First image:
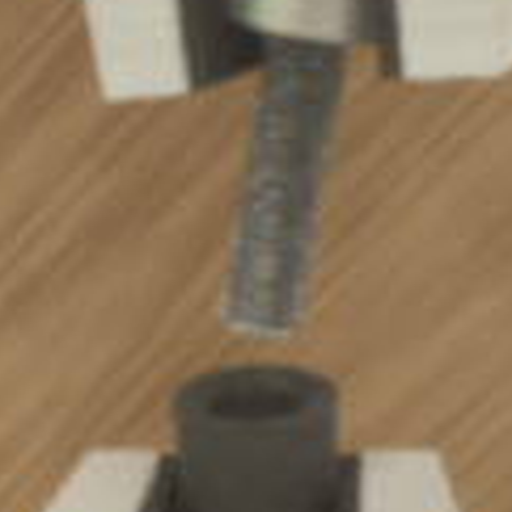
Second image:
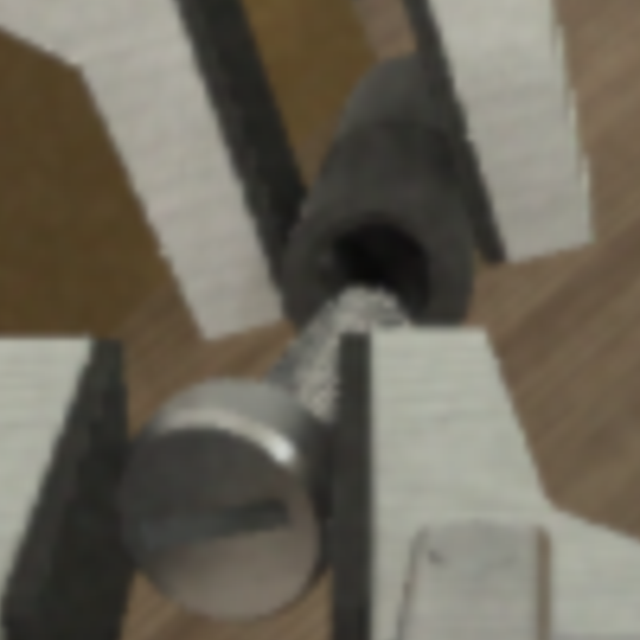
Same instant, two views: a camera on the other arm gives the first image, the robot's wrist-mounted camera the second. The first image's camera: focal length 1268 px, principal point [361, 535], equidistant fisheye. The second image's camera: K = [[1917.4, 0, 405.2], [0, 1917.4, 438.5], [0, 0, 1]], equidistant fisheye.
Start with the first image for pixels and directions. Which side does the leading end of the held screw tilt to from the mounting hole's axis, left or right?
Left

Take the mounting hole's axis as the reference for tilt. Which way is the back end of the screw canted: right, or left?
It's canted right.

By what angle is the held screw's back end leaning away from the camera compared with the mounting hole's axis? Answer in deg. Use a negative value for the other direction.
-4

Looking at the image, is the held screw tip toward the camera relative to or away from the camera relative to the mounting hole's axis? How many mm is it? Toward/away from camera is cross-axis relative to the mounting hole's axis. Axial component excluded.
Away, 2 mm

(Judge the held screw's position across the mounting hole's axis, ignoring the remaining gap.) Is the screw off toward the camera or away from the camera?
away from the camera
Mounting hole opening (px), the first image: [254, 394]
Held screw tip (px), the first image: [259, 321]
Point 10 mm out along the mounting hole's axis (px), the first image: [251, 295]
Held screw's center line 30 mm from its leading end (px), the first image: [313, 10]
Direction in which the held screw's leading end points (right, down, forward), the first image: [-0.18, 0.83, 0.52]
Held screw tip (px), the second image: [368, 333]
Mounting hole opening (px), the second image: [376, 283]
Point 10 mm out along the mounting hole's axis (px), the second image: [364, 326]
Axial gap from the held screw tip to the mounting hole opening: 7 mm
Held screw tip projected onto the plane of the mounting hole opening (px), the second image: [376, 304]
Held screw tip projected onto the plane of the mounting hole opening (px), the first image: [261, 387]
